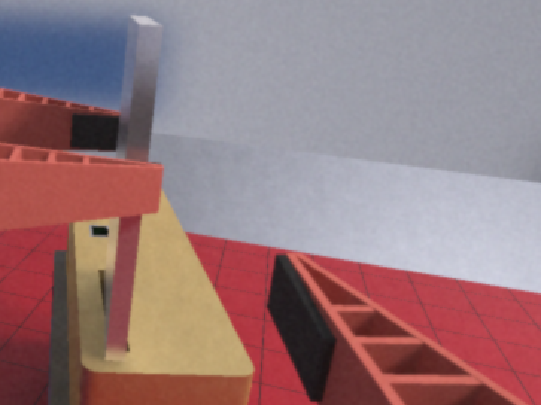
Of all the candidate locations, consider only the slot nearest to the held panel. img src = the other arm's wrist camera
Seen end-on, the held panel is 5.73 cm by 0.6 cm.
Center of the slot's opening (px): (112, 305)
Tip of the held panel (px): (113, 313)
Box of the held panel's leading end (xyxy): [104, 275, 124, 362]
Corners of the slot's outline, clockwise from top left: (98, 269), (114, 269), (129, 351), (109, 351)
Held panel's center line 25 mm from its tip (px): (120, 248)
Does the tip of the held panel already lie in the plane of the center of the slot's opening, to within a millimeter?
Yes
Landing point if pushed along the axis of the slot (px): (113, 313)
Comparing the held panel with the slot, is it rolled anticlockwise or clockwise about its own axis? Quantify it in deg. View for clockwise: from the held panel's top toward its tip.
4.0° clockwise
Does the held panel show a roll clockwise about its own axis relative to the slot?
Yes
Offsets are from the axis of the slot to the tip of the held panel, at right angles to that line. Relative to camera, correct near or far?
Far
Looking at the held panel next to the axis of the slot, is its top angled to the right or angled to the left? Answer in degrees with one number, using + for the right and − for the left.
0.6
